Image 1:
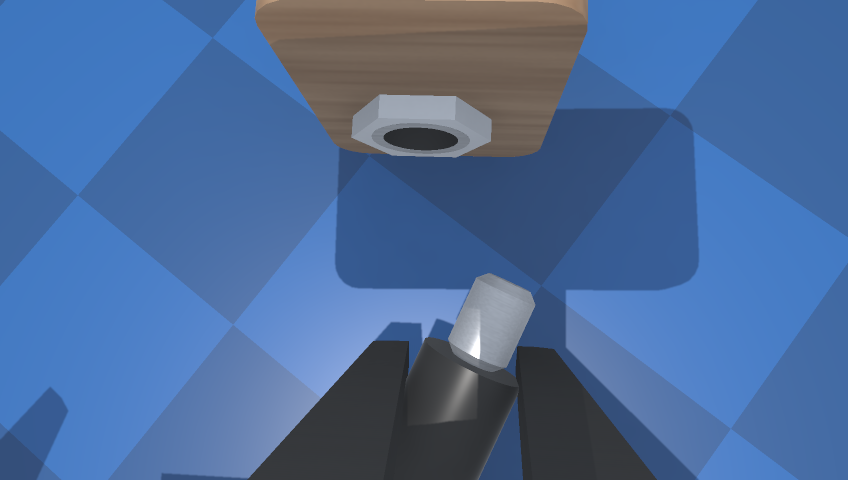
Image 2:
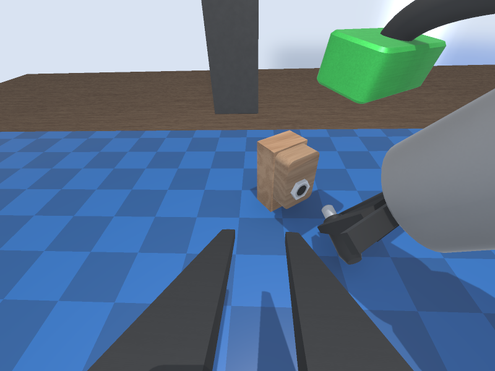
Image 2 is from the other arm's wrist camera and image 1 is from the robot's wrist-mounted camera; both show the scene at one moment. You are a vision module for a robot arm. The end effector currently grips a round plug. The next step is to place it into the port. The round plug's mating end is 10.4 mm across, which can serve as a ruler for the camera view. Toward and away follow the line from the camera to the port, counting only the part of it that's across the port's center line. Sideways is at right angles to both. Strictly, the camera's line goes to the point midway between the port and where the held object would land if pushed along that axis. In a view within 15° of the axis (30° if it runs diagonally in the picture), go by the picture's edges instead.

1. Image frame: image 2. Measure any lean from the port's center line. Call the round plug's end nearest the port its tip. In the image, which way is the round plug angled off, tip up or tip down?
Tip up
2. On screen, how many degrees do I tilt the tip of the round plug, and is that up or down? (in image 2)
22°, down
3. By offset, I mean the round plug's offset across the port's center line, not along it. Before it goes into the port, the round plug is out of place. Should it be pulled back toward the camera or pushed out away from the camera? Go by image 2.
Pulled back
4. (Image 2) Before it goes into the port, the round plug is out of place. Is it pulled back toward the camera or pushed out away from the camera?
Pushed out
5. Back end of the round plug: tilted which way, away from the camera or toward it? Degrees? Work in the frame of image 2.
Toward the camera, 10°
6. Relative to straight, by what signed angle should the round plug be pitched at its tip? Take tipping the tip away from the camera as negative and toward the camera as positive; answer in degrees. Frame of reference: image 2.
+10°
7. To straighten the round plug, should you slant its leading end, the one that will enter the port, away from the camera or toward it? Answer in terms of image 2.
toward
